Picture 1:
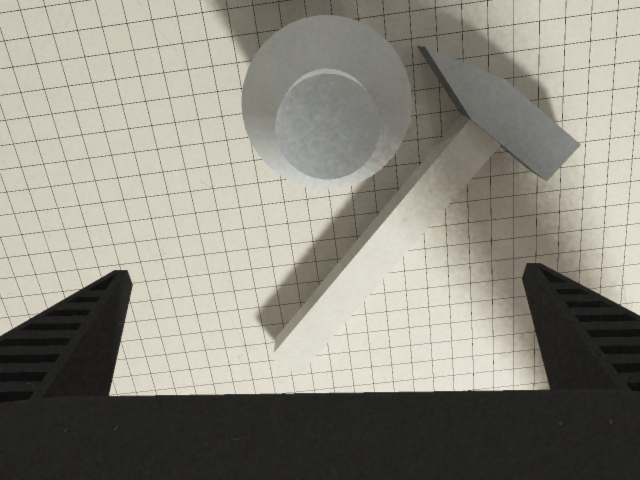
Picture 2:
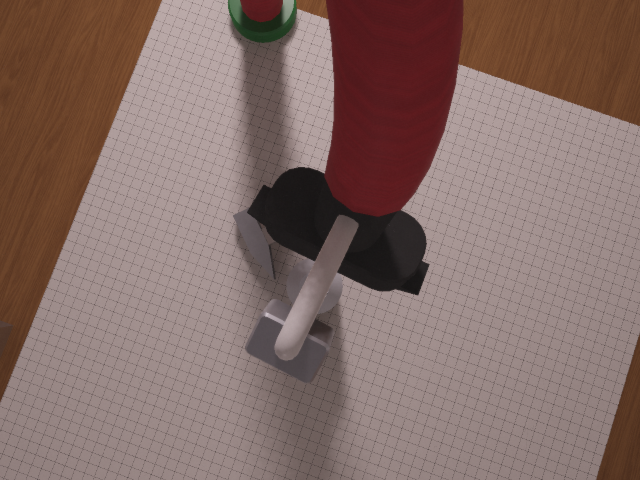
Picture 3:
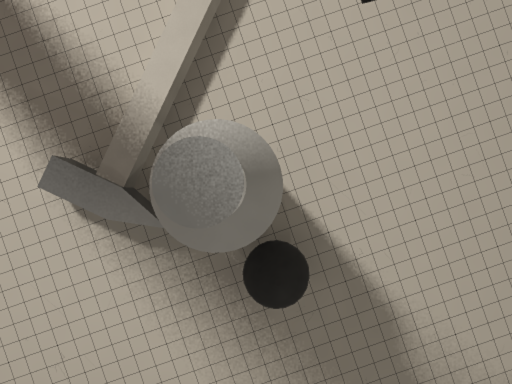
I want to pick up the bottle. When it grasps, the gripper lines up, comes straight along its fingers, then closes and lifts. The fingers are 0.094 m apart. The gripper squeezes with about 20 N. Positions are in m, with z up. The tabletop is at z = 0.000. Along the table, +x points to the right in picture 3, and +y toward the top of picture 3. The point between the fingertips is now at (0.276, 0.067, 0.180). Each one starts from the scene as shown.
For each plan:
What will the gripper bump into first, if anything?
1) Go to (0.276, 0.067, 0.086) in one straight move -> Nothing
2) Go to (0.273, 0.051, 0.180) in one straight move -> Nothing
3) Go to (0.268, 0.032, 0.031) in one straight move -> The bottle
